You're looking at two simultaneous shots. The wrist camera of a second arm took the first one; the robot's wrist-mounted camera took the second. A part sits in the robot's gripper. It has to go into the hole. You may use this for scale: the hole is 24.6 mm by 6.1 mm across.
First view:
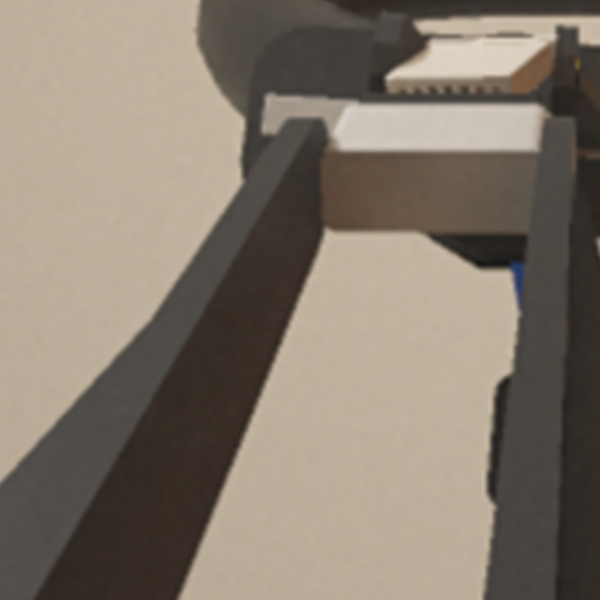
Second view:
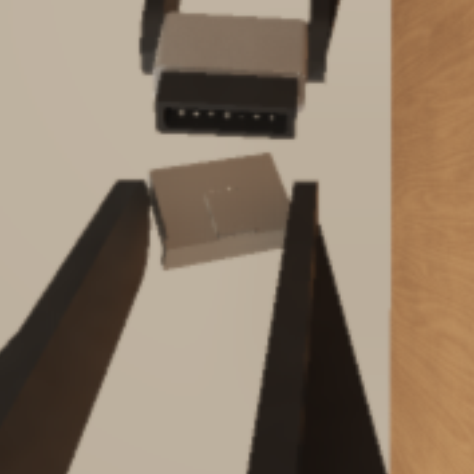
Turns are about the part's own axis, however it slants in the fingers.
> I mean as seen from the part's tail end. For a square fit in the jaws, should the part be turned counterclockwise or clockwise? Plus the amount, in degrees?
counterclockwise, 14°
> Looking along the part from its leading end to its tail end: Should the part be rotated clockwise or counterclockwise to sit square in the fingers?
clockwise
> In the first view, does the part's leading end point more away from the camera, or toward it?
toward
